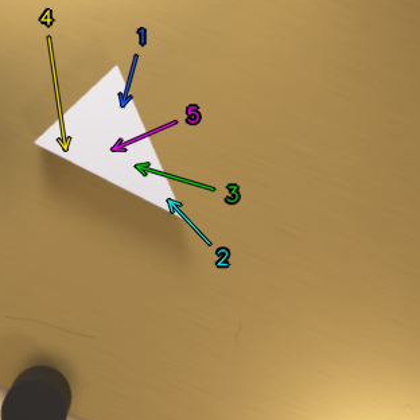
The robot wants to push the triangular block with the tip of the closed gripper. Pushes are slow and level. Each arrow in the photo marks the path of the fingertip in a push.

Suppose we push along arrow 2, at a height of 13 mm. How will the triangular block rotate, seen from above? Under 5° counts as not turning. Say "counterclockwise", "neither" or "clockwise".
neither
